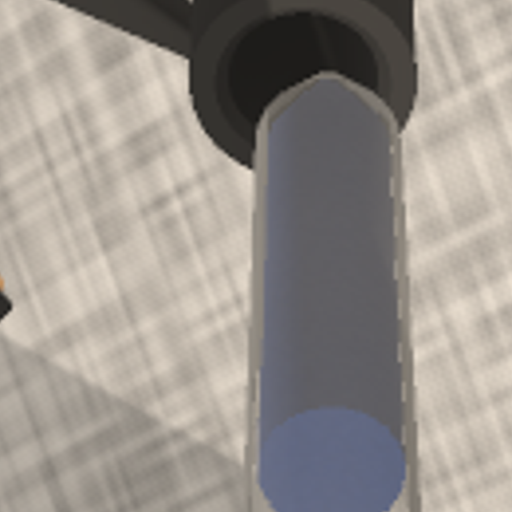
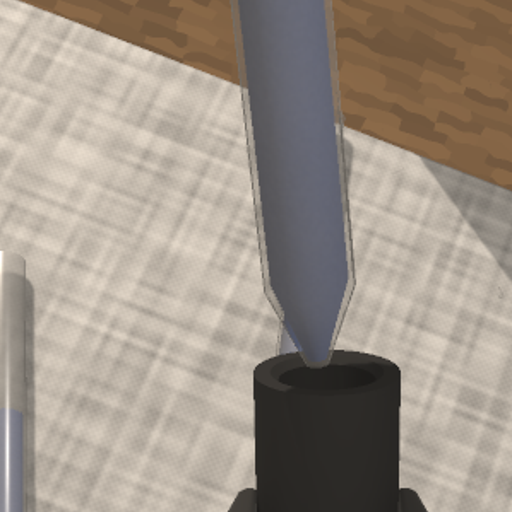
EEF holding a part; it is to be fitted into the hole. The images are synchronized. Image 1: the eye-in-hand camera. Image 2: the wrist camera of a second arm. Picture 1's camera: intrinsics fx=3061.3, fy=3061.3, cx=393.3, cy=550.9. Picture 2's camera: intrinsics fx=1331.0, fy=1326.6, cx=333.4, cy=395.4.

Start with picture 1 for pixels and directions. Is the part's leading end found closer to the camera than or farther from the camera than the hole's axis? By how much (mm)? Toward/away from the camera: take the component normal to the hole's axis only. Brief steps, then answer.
Picture 1: tip at (327, 88), hole at (303, 84)
Picture 2: tip at (317, 363), hole at (327, 371)
Let g be the gap along the axis, d the offset away from picture 1's camera, and s the offset to the right in picture 1
s ≈ 2.1 mm
In picture 1 it looks 0.3 mm out along the axis: 0.53 g + 0.85 d - 0.01 s = 0.3
In picture 2 it looks 1.0 mm out along the axis: 0.95 g + 0.19 d + 0.25 s = 1.0
Solving: g = 0.5 mm, d = 0.1 mm
=> farther, 0.1 mm
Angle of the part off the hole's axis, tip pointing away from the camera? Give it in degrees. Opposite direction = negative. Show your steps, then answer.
If it were straight, the part would be seen about 32° from end-on
It's seen about 26° from end-on
Its rear end leans 32 - 26 = 6° closer to the camera, so its tip points farther from the camera
=> +6
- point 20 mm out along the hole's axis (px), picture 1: (304, 219)
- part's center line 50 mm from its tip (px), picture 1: (330, 396)
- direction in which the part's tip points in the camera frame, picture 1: [-0.02, -0.56, 0.83]
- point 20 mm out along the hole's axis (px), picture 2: (326, 220)
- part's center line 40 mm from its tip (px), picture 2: (286, 56)
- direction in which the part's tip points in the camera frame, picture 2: [0.09, 0.91, 0.39]
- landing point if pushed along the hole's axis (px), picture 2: (317, 367)
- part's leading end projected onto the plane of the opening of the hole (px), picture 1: (327, 84)
